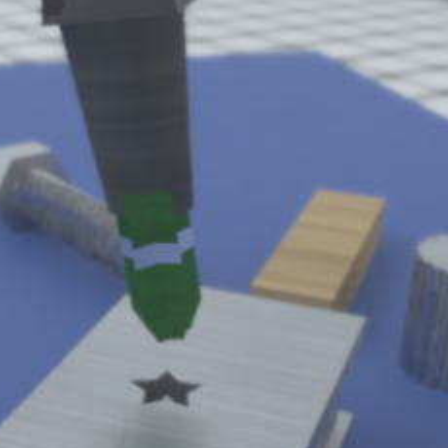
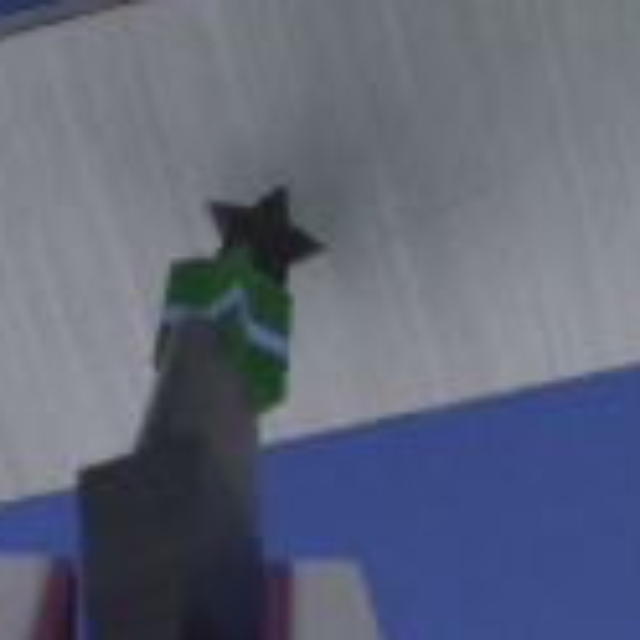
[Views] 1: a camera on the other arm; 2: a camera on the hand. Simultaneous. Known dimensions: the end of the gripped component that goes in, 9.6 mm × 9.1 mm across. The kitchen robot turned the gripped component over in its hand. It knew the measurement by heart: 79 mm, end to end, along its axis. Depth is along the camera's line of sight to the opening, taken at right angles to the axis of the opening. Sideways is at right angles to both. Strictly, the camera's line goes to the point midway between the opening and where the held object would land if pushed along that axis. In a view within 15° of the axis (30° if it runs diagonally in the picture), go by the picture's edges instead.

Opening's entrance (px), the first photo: (166, 388)
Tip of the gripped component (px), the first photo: (170, 334)
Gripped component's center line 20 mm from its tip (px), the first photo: (148, 195)
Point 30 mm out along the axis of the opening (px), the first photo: (175, 181)
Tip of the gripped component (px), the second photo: (229, 275)
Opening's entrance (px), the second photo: (259, 244)
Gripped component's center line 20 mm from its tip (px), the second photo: (213, 394)
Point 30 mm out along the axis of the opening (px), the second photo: (200, 354)
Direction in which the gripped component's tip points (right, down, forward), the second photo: [0.02, -0.51, 0.86]
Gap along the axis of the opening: 7.7 mm
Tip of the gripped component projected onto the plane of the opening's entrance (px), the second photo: (243, 250)
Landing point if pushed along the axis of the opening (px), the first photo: (168, 383)
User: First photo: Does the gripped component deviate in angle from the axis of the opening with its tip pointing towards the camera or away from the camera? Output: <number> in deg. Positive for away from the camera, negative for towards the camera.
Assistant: -1
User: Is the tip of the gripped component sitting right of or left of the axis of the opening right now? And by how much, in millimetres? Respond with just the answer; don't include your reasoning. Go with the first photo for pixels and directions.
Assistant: 0.3 mm right
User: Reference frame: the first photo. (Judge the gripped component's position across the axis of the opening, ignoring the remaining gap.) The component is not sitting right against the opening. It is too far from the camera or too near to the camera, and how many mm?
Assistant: Too far from the camera, by 1.4 mm.
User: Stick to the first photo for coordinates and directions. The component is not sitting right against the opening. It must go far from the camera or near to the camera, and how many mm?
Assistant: Near to the camera, by 1.4 mm.
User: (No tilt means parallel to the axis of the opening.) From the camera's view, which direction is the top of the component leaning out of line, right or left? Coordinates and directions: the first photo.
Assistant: Left
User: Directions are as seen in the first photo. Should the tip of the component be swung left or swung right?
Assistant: It should be swung left.
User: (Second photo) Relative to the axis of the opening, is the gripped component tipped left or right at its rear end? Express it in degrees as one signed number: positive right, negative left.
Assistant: 9
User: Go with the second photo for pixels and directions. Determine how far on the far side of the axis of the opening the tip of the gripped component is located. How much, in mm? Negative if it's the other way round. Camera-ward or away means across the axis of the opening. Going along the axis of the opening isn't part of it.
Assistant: 1.1
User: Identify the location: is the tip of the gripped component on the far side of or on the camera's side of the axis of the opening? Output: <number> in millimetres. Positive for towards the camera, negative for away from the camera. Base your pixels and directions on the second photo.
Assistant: -1.1
